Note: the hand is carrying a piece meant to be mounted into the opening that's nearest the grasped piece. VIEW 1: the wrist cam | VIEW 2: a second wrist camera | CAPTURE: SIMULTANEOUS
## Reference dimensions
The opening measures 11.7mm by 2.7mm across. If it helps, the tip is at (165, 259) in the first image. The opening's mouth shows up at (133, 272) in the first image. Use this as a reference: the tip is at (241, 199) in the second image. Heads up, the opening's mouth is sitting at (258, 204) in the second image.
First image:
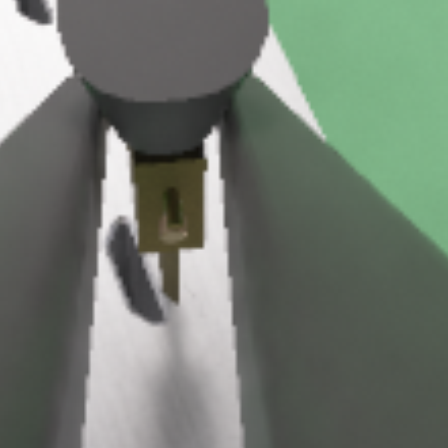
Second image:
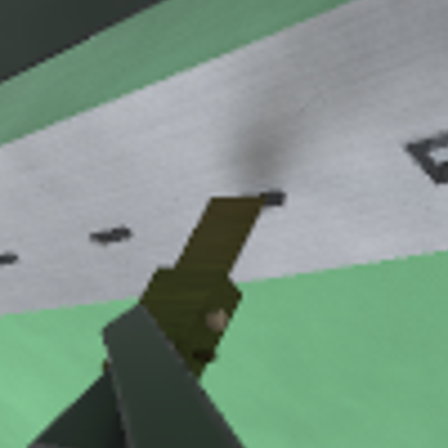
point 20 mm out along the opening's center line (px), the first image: (130, 163)
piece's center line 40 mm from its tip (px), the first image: (160, 31)
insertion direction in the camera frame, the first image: [0.00, 0.68, 0.74]
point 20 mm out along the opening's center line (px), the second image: (190, 320)
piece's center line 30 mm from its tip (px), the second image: (144, 383)
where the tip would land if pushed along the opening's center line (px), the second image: (247, 188)
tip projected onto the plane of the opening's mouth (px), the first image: (165, 268)
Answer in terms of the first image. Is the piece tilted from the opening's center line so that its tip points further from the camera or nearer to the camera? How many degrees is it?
further, 3.6°
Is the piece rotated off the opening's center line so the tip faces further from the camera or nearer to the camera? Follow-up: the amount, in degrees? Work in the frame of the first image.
further, 3.6°
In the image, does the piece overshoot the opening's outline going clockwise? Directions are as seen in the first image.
Yes.
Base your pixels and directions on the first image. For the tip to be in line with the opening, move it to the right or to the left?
left
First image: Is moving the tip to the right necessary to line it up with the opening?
no
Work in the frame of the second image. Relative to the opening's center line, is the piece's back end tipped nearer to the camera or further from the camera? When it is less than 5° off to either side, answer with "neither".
neither
